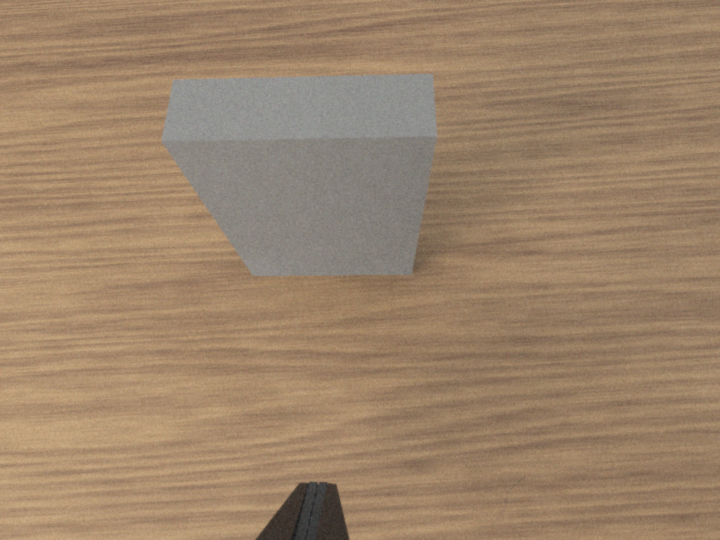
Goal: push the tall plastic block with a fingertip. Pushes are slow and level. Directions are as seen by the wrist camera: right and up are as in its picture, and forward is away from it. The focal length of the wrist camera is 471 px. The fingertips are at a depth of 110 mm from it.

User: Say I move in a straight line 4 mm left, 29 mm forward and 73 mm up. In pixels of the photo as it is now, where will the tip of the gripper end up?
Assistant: (315, 198)

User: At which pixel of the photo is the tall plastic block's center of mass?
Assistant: (320, 200)

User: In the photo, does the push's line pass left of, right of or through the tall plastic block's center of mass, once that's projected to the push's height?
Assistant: Left of it

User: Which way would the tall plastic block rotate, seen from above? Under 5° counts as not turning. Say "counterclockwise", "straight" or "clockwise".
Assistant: clockwise

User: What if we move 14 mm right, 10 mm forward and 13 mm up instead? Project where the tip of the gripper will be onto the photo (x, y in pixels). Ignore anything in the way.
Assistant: (376, 422)

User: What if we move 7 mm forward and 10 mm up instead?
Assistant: (320, 438)
